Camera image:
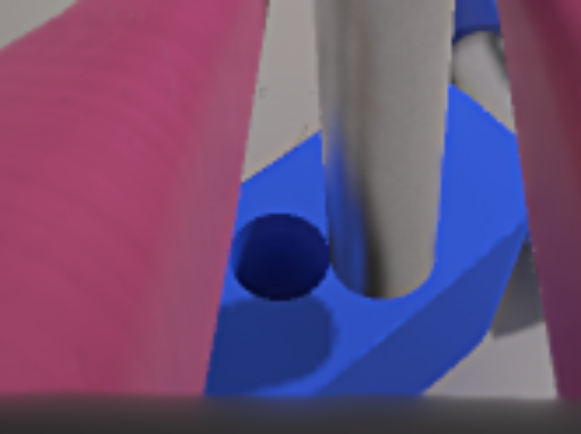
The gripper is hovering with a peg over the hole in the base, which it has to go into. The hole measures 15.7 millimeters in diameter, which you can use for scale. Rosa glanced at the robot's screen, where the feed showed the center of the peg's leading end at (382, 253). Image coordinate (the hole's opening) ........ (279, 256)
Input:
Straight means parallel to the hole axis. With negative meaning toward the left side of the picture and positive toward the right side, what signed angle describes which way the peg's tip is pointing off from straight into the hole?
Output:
+4°
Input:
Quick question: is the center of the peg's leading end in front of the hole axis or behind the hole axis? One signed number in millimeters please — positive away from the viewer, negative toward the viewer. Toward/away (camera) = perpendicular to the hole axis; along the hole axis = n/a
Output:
-6.1
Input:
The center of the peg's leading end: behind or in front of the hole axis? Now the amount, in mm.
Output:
In front, 6.1 mm
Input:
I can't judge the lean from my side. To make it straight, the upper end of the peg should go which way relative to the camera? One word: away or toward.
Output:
toward
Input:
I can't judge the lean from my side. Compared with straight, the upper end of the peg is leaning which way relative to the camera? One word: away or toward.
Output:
away
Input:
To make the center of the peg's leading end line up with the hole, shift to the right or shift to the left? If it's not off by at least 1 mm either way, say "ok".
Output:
Left
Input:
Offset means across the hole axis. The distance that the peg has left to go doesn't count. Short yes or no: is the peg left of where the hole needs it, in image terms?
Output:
No
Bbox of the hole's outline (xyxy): [229, 213, 330, 301]
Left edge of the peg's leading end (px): (329, 252)
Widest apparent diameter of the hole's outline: 101 px
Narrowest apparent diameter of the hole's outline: 87 px
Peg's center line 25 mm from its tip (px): (382, 151)
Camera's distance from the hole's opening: 16.9 cm
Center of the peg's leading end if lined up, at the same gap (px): (278, 210)
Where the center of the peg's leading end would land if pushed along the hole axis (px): (375, 296)
